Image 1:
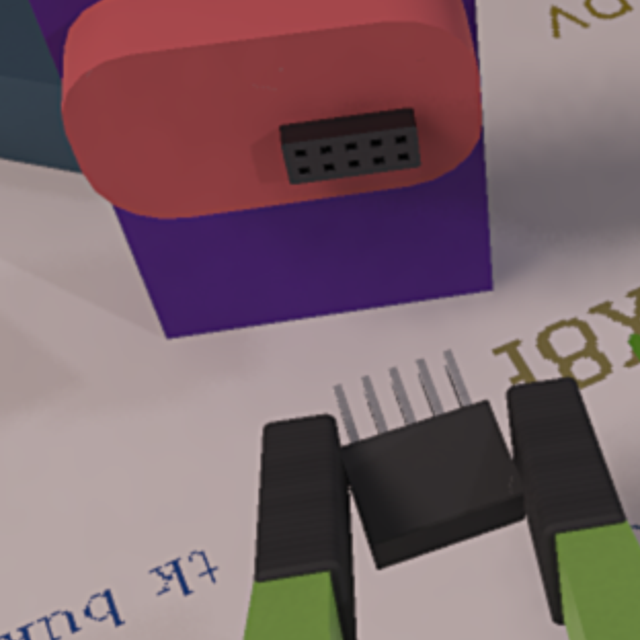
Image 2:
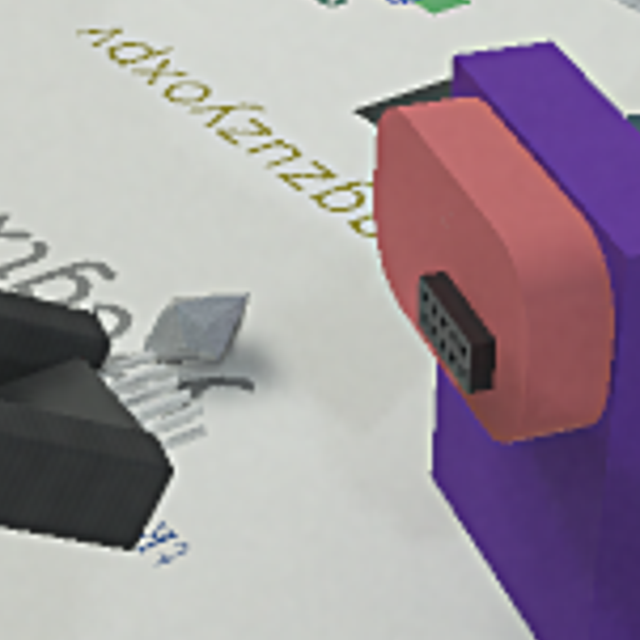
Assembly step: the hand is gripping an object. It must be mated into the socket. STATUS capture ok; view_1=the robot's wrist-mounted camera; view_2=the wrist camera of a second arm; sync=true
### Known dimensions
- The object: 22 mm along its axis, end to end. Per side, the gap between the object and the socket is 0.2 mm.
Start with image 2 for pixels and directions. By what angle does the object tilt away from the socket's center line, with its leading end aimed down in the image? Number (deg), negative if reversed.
-10
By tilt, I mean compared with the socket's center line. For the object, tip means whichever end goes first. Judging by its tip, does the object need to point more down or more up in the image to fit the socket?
down
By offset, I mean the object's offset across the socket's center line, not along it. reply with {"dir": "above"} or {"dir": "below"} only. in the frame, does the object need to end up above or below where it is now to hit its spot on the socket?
{"dir": "above"}
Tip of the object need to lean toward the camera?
Yes
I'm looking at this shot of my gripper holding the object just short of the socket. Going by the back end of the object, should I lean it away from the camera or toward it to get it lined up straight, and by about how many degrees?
Away from the camera, 6°
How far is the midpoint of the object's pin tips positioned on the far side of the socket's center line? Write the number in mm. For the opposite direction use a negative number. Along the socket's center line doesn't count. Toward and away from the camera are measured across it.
-1.0
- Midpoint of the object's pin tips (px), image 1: (393, 376)
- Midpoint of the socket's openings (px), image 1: (352, 156)
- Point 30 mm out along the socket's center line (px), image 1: (375, 326)
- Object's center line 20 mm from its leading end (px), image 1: (445, 517)
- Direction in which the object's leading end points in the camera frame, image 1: [-0.35, -0.80, 0.49]
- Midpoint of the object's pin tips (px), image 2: (178, 391)
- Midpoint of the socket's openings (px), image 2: (442, 334)
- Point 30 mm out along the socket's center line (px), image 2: (232, 374)
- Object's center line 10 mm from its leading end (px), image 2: (108, 418)
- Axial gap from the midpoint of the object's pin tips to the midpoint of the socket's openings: 37.8 mm
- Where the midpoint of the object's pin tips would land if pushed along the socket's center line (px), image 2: (446, 340)
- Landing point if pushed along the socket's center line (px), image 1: (362, 155)
